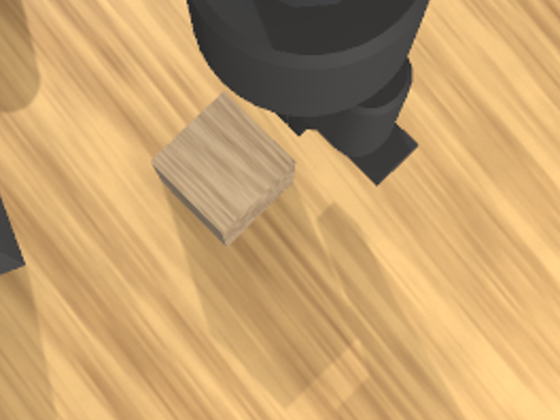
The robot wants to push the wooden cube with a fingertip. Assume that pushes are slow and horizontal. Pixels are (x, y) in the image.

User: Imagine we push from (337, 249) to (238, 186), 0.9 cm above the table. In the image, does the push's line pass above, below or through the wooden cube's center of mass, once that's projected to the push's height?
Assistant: Through it

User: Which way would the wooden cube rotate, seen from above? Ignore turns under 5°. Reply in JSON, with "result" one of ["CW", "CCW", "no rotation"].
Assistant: {"result": "no rotation"}
